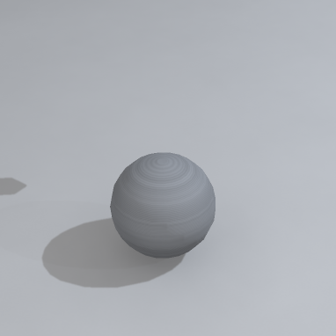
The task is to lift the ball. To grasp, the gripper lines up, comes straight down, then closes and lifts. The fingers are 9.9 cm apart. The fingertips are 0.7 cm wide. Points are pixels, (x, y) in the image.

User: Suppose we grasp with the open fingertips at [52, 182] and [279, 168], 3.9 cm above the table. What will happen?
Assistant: It slips out of the fingers as they lift.
